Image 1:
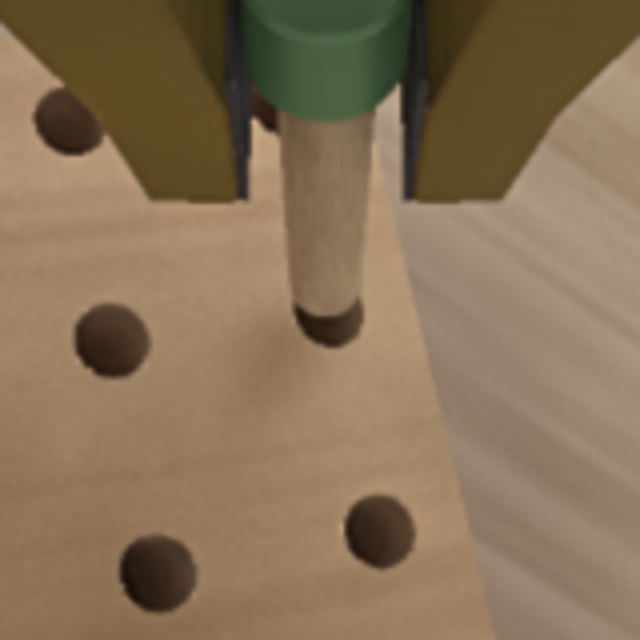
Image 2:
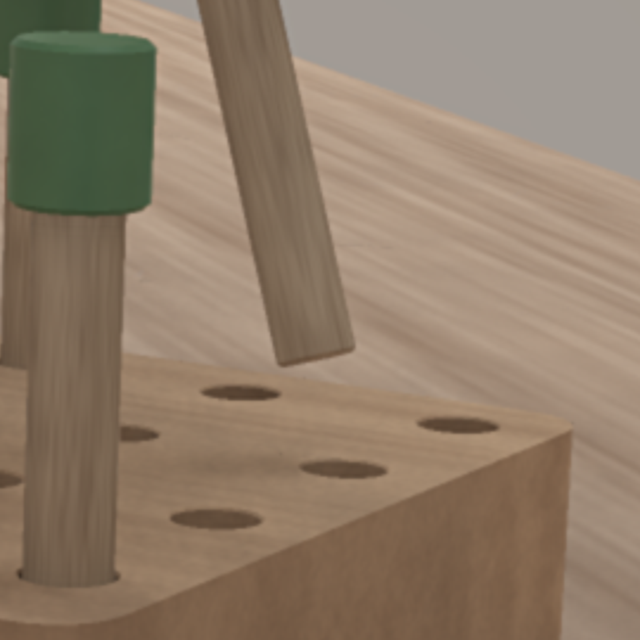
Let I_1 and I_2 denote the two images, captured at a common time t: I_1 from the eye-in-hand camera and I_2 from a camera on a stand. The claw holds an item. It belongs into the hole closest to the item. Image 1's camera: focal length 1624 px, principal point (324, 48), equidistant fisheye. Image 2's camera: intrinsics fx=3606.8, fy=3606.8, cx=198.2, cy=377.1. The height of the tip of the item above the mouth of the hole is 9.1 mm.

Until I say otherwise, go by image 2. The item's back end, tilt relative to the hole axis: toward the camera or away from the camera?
away
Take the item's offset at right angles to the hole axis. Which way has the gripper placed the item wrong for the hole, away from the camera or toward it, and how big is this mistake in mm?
Away from the camera, 2.5 mm.
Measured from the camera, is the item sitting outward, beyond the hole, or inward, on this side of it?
Outward
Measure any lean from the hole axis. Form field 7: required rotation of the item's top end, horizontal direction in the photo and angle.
Right, 15°
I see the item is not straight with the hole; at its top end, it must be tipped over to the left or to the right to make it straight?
It must be tipped to the right.
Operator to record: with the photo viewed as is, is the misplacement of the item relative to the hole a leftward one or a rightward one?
Leftward
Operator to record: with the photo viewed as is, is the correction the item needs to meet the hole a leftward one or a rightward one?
Rightward
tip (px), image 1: (325, 281)
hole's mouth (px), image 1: (330, 311)
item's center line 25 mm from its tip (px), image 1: (325, 192)
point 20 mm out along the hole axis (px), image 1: (404, 253)
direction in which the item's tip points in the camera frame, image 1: [0.00, 0.43, 0.90]
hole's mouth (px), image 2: (344, 468)
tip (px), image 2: (317, 359)
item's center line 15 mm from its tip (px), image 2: (280, 192)
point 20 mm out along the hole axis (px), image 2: (354, 241)
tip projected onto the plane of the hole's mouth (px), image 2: (313, 460)
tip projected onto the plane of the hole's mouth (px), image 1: (295, 306)
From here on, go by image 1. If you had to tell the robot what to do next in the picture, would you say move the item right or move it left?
I'd say move it right.
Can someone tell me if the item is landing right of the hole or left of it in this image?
It's landing left of it.
